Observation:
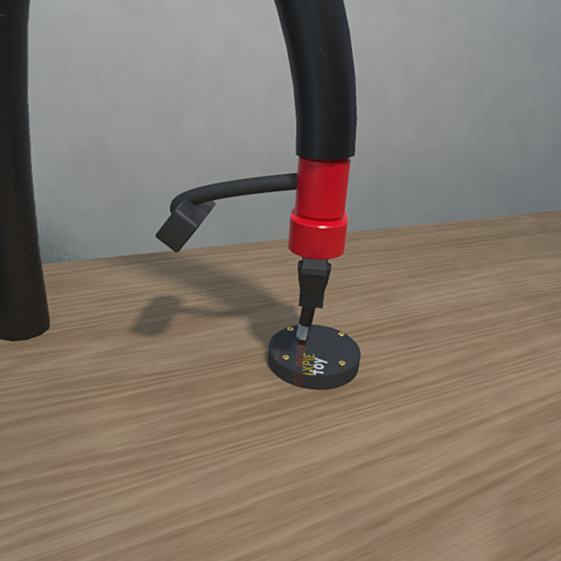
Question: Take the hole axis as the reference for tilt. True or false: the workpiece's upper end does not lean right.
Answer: false
